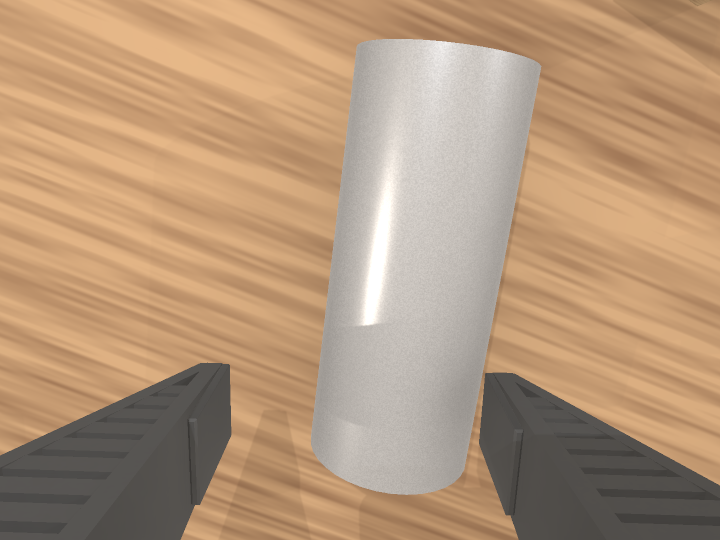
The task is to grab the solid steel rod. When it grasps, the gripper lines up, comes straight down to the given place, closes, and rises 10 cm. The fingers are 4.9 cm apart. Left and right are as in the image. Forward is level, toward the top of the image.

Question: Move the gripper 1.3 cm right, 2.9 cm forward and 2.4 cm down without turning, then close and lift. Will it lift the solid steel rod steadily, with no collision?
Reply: Yes

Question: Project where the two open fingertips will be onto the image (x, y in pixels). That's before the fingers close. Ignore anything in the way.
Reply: (306, 231) and (523, 238)

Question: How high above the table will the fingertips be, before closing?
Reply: 1.2 cm

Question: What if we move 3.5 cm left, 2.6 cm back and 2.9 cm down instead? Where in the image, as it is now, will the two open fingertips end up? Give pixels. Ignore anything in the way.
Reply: (126, 441) and (315, 447)

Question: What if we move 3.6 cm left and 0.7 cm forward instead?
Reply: (44, 363) and (298, 372)

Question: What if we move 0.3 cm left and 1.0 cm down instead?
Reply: (227, 378) and (456, 385)

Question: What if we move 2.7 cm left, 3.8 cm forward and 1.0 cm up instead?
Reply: (41, 209) and (342, 219)

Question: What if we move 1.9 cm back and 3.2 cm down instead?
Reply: (263, 412) and (452, 419)

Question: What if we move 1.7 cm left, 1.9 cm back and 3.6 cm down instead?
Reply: (204, 404) and (388, 410)
